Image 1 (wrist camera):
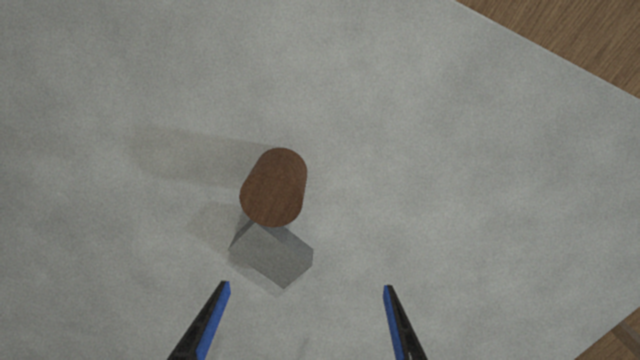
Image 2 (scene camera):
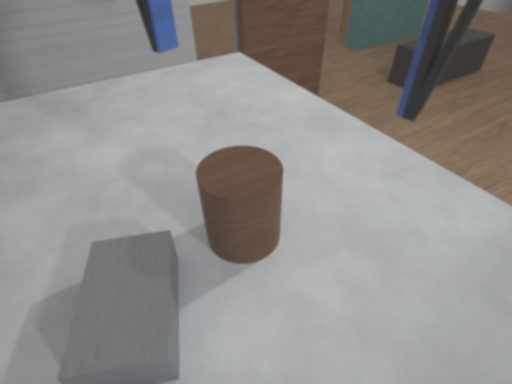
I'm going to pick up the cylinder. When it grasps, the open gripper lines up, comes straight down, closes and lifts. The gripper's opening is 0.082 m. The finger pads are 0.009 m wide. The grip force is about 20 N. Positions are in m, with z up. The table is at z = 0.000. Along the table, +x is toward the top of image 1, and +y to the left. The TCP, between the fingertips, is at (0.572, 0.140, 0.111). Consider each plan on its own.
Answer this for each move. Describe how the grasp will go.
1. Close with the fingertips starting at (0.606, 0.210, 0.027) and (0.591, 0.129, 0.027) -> It's held firmly, and lifts cleanly.
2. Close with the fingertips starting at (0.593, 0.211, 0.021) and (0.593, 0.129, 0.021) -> It's held firmly, and lifts cleanly.
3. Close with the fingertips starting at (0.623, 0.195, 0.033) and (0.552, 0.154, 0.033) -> It's held firmly, and lifts cleanly.
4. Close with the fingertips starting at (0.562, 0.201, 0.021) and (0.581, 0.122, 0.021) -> It slips out as the fingers close.
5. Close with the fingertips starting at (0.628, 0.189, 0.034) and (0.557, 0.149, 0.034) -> It's held firmly, and lifts cleanly.
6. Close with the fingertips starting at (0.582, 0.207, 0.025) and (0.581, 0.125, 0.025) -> It's held firmly, and lifts cleanly.
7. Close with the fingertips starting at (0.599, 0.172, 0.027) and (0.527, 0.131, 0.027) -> A finger hits the cylinder on the way in.
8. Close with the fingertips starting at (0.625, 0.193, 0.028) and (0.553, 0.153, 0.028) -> It's held firmly, and lifts cleanly.
